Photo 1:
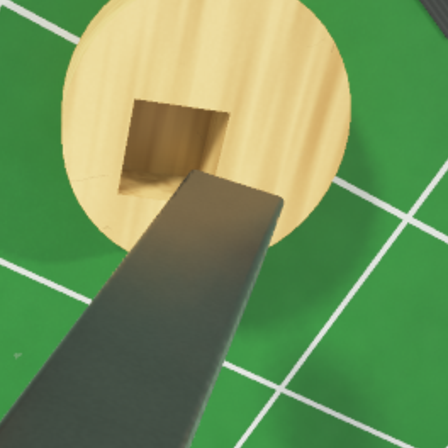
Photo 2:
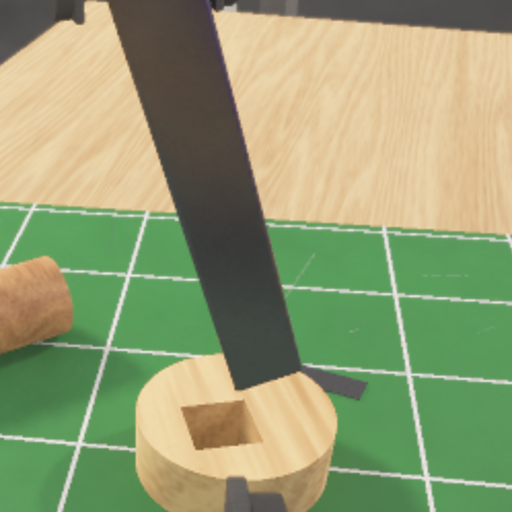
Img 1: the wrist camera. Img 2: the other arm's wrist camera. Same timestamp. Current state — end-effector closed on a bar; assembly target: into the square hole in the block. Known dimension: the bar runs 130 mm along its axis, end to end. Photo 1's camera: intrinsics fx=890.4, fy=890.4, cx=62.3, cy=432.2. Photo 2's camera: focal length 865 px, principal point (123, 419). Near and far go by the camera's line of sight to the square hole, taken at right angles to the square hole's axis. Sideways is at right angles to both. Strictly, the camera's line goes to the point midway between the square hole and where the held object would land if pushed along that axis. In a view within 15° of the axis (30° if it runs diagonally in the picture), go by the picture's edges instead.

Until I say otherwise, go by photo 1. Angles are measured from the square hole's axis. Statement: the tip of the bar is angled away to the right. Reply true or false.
true

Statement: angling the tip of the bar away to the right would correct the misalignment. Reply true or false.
false

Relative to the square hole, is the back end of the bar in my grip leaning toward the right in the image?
No

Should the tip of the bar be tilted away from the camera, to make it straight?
No

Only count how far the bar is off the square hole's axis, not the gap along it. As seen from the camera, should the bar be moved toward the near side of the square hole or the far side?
near

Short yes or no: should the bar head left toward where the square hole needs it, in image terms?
Yes

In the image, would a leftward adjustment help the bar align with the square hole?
Yes

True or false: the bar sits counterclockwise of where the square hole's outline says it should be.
False.

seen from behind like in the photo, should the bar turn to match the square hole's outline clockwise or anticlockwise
anticlockwise
